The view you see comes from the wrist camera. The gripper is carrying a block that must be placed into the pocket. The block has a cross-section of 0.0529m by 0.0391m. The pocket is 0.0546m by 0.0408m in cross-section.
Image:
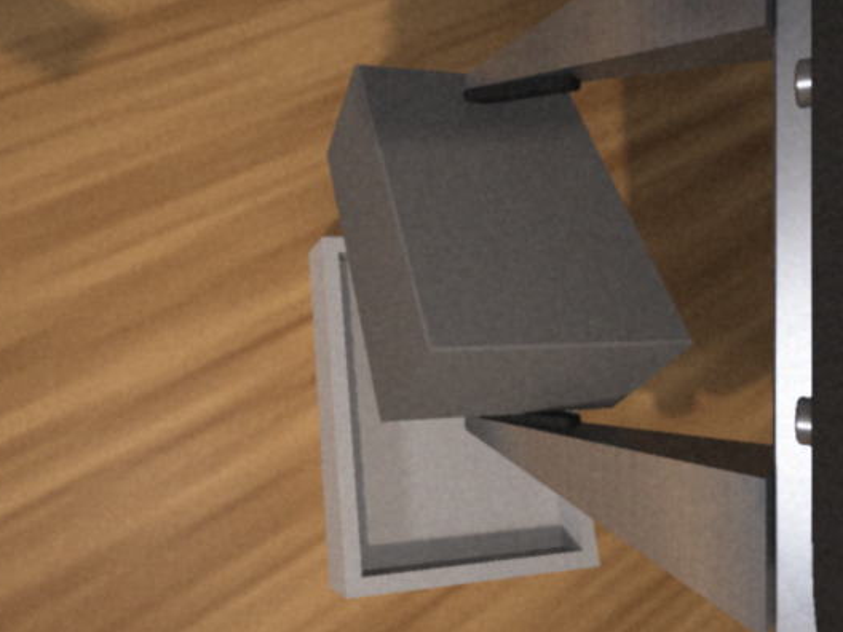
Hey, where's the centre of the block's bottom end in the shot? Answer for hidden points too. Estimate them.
(457, 272)

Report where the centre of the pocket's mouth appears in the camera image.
(459, 399)

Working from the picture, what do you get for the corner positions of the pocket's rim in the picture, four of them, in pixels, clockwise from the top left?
(338, 251), (538, 252), (583, 550), (362, 577)

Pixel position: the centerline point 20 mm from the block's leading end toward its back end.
(504, 198)

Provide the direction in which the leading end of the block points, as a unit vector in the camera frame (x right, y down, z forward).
[-0.23, 0.59, 0.78]

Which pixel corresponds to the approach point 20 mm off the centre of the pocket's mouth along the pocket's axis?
(513, 388)

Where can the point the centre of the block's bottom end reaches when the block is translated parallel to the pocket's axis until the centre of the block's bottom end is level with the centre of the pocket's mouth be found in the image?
(436, 285)

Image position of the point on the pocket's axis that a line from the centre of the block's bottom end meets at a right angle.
(482, 394)

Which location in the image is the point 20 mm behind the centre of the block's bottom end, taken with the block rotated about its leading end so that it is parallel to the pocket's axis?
(513, 239)

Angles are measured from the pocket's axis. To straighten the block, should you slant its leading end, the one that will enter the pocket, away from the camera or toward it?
away

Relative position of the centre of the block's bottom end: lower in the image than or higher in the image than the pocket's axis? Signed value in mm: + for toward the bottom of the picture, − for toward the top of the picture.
-20.6

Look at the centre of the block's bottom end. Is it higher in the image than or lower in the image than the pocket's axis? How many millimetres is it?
Higher, 20.6 mm

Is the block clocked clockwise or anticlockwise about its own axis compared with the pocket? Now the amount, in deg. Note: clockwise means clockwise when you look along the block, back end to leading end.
0 degrees

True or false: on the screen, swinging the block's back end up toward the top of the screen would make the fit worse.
True

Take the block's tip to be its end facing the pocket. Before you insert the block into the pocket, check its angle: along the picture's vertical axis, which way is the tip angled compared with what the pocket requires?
Down
